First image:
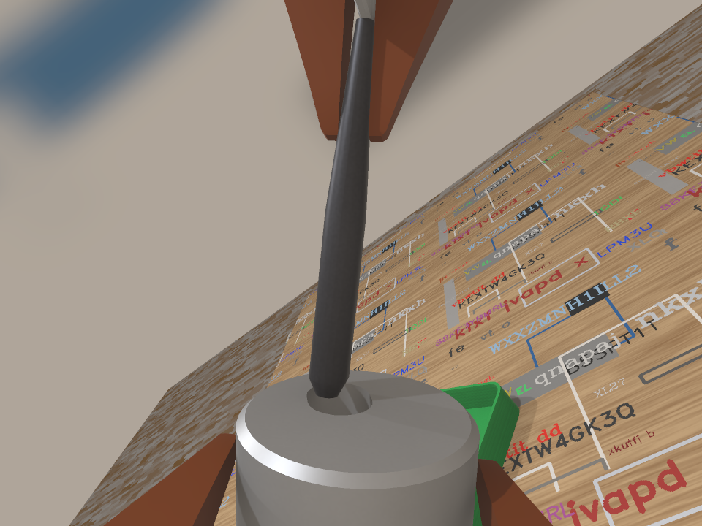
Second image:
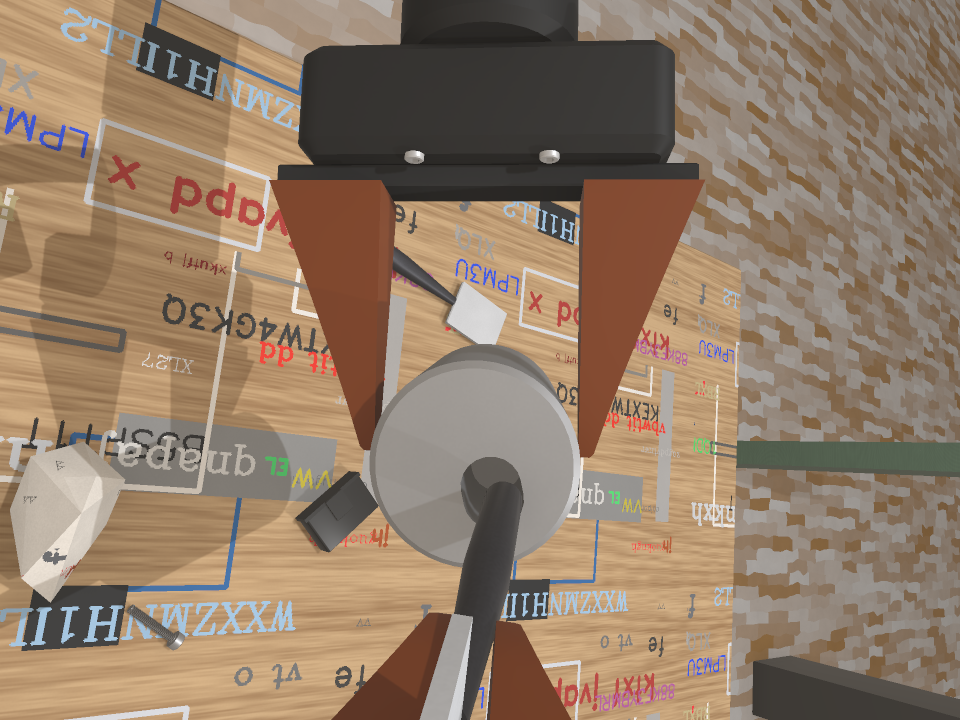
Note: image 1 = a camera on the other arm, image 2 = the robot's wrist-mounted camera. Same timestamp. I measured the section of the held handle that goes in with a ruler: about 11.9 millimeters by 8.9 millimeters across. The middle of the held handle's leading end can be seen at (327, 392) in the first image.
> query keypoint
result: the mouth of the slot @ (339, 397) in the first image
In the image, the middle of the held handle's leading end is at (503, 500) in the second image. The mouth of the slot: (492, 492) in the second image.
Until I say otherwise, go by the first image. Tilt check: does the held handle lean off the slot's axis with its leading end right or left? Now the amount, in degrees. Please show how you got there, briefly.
Leading end at (327, 392)
50 mm back along its center line: (349, 176)
If it were straight, that would be at (333, 175)
The difference has a component of 16.0 px right
At about 4.54 px/mm, that's 16.0 / 4.54 = 3.5 mm
Its back end leans asin(3.5 / 50) = 4° that way, so its leading end points left
So: left, 4°
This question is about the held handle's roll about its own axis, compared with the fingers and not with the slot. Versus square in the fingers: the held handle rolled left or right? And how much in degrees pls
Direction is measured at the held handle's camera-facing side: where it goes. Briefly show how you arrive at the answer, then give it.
Across its leading end, its midline runs from (316, 390) to (338, 394)
Square in the fingers, that would run from (316, 390) to (338, 394)
So it's rolled about 0°
So: 0°
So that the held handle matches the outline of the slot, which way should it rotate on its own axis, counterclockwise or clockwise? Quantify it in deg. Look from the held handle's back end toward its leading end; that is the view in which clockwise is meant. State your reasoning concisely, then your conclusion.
Across its leading end, its midline runs from (316, 390) to (338, 394)
Matched to the slot, that would run from (316, 392) to (338, 393)
So it's rolled about 18° clockwise
So: counterclockwise, 18°
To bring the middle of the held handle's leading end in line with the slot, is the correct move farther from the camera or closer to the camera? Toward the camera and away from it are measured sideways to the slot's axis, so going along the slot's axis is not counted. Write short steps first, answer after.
The first image: leading end at (327, 392), slot at (339, 397)
The second image: leading end at (503, 500), slot at (492, 492)
Let g be the gap along the axis, d the offset away from the first image's camera, and s the offset to the right in the first image
s ≈ -2.7 mm
In the first image it looks 1.1 mm out along the axis: 0.92 g + 0.4 d + 0.01 s = 1.1
In the second image it looks 1.4 mm out along the axis: 0.27 g + 0.95 d + 0.16 s = 1.4
Solving: g = 0.4 mm, d = 1.8 mm
So: closer
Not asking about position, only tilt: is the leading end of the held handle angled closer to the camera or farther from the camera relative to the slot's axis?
closer
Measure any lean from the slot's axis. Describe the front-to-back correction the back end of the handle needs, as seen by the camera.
Leaning toward the camera
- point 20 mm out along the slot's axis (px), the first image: (342, 313)
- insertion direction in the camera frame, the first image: [-0.03, 0.99, 0.15]
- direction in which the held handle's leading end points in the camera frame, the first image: [-0.10, 0.99, 0.10]
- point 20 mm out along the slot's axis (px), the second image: (489, 518)
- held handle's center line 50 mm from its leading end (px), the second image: (480, 598)
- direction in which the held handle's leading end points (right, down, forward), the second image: [0.11, -0.13, 0.98]
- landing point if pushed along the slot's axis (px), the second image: (503, 499)
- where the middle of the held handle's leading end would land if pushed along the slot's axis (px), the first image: (327, 394)
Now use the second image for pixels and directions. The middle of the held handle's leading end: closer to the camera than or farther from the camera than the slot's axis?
farther
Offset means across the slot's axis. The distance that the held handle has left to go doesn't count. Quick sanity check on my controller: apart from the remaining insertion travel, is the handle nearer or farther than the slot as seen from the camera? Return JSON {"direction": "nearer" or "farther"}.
{"direction": "farther"}
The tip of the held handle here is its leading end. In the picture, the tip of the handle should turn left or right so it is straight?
left
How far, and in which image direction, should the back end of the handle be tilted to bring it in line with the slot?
4° to the right
